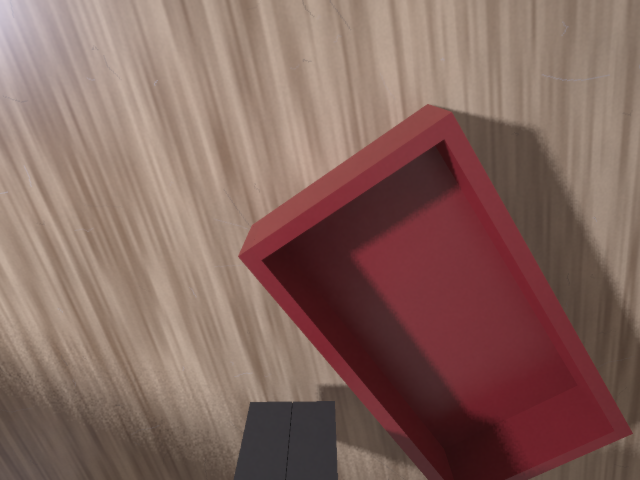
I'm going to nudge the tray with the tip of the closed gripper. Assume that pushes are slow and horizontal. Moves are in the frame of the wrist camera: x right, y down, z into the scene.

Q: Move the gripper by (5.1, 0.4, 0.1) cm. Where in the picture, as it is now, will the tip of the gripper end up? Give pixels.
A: (460, 436)

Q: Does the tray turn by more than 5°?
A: Yes
